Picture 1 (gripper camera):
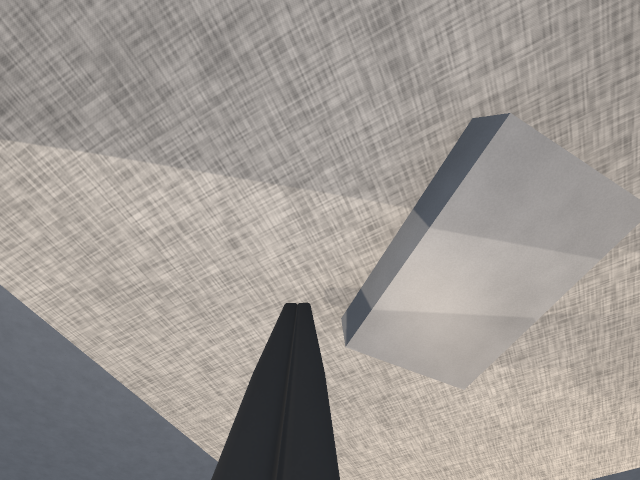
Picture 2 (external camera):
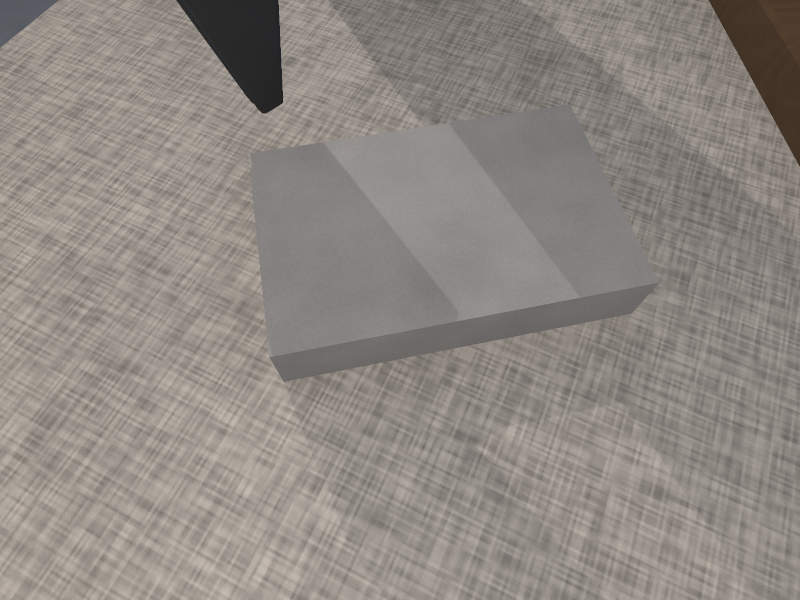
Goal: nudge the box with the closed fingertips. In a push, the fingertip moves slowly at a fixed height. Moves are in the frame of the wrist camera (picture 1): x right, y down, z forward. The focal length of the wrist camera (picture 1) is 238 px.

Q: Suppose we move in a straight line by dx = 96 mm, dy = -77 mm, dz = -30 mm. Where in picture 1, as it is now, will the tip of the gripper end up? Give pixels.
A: (533, 137)

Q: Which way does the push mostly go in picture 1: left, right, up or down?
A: right

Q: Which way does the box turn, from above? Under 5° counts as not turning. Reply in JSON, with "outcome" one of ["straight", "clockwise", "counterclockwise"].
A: {"outcome": "clockwise"}
